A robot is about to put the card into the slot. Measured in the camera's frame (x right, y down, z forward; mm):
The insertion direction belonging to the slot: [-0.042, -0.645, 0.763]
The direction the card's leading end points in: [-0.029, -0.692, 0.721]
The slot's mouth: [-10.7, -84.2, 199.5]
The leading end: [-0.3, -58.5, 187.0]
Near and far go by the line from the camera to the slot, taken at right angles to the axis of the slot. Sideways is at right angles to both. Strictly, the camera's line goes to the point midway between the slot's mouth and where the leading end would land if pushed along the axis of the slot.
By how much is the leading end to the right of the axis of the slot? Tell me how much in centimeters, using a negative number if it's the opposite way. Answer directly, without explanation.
0.88
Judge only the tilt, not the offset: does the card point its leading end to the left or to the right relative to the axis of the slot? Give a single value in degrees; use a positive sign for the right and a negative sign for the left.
1
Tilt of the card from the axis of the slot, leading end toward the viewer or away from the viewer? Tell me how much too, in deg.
Toward, 4°
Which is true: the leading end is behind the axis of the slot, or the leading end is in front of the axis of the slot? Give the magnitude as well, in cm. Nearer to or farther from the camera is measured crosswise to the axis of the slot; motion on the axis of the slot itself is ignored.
Behind, 1.18 cm
